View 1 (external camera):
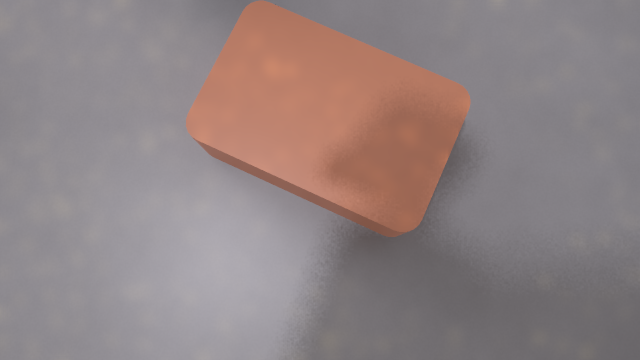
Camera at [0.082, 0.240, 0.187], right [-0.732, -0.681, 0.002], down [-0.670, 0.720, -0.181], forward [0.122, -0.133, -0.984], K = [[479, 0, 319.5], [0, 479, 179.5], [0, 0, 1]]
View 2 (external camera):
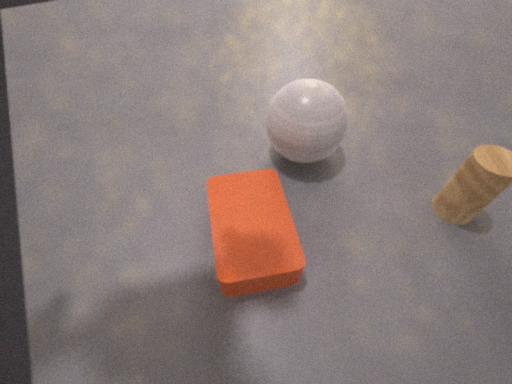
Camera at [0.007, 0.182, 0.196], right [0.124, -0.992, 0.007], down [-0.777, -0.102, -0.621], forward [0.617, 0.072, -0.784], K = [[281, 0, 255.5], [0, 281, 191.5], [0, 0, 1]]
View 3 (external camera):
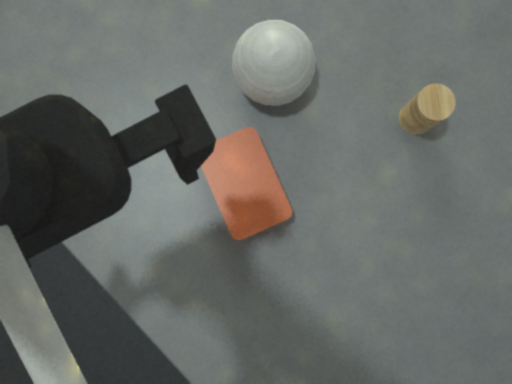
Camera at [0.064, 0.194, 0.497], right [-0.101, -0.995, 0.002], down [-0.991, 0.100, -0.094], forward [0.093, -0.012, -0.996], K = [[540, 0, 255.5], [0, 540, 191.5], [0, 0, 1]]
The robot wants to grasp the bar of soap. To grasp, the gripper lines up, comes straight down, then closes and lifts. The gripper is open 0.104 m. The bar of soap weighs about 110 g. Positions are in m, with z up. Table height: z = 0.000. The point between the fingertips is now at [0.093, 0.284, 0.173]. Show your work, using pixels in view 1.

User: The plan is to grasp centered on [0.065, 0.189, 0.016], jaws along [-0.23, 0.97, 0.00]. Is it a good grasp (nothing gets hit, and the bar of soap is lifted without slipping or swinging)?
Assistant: Open fingertips: [384, 326] and [513, 78]
Their height above the table: 0.016 m
Way in: clear.
The fingers overlap it by 0.010 m from their tips.
They only catch its edge, so the first finger pushes it aside.
Answer: No.
